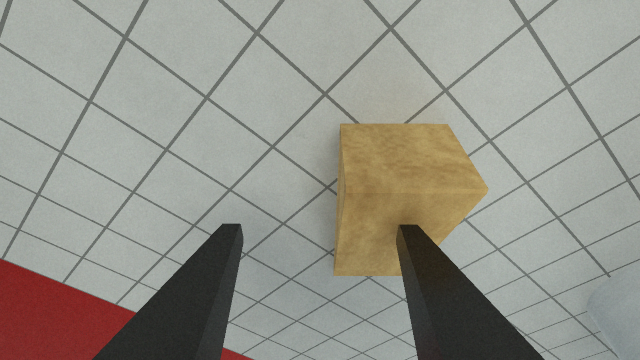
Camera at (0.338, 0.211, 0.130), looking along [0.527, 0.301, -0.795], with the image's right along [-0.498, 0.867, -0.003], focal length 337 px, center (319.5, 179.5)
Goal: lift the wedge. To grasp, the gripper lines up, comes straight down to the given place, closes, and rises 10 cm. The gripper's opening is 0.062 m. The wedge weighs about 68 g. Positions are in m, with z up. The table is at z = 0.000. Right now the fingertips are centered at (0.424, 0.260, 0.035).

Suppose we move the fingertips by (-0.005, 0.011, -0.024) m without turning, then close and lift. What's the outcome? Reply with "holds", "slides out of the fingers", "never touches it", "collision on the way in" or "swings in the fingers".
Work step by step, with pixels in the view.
Open fingertips: (278, 194) and (414, 195)
Their height above the table: 0.011 m
Way in: a finger hits the wedge at (441, 224).
Answer: collision on the way in
